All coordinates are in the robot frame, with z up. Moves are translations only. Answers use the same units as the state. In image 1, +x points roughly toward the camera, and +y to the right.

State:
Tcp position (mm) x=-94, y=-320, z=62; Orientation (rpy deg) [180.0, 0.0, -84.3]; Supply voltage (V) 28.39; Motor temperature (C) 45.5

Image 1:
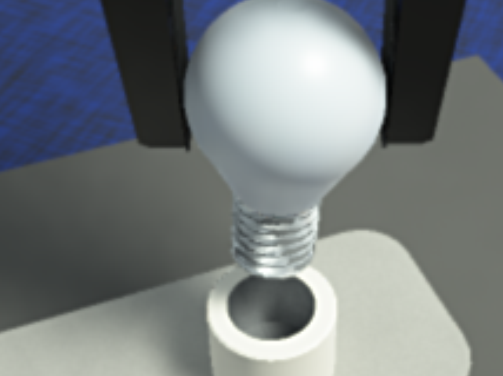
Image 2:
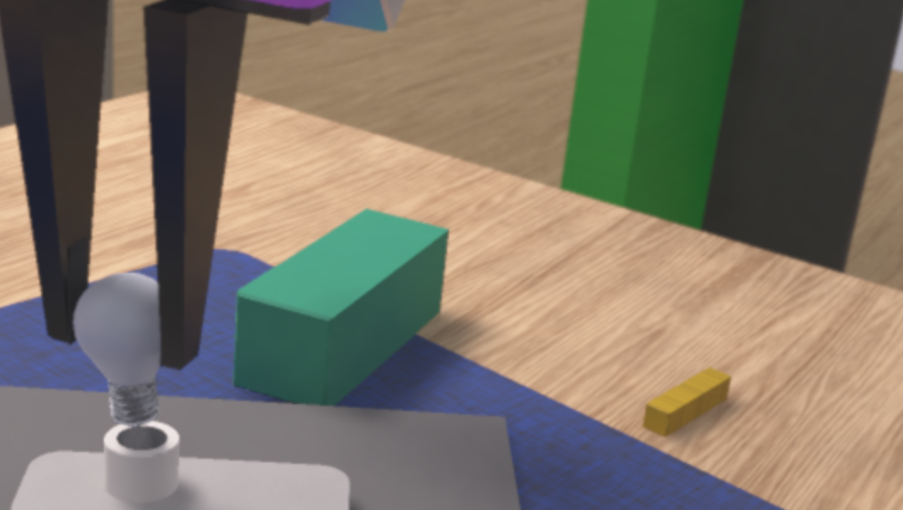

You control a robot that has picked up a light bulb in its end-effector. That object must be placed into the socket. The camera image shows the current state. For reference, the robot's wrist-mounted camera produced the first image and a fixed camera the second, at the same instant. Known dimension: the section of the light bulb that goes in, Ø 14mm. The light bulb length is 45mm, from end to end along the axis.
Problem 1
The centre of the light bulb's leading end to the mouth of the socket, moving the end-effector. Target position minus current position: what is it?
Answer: x=4, y=0, z=-9
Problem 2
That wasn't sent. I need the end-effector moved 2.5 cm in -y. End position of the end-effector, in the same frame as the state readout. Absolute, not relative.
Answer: x=-94, y=-345, z=62
